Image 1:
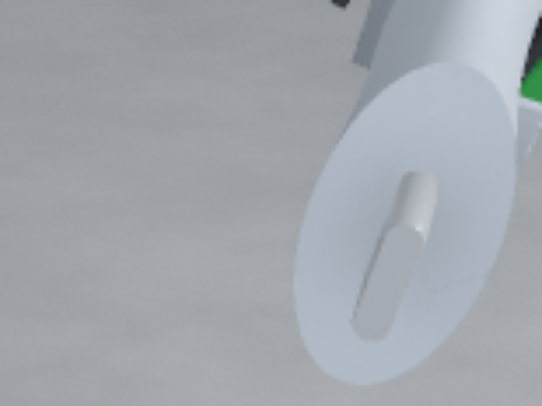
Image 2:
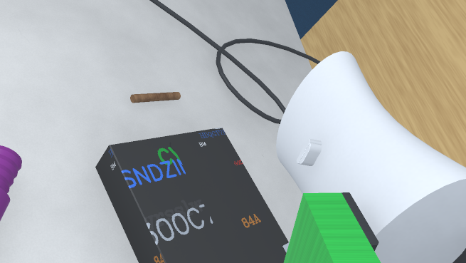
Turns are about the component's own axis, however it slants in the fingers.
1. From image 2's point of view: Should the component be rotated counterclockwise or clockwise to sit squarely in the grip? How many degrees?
Counterclockwise, 13°

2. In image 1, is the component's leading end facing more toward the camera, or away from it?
Toward

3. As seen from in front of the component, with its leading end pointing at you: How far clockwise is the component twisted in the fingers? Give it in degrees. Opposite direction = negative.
-13

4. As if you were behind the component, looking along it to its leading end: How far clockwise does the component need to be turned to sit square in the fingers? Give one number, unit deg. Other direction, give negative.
-13

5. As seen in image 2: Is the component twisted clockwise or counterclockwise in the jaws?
Clockwise
